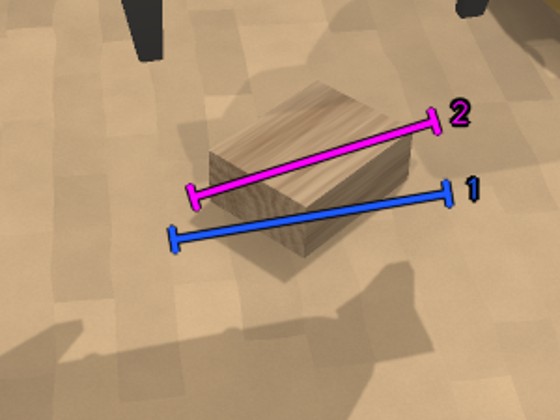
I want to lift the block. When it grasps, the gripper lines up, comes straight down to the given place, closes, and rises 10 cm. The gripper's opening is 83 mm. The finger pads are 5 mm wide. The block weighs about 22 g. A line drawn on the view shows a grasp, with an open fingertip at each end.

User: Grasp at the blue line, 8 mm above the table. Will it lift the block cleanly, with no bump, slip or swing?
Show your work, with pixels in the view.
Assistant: Open fingertips: (173, 239) and (447, 193)
Way in: clear.
The fingers overlap it by 11 mm from their tips.
They meet a corner or a slope.
That's too steep for friction to hold.
Answer: No.
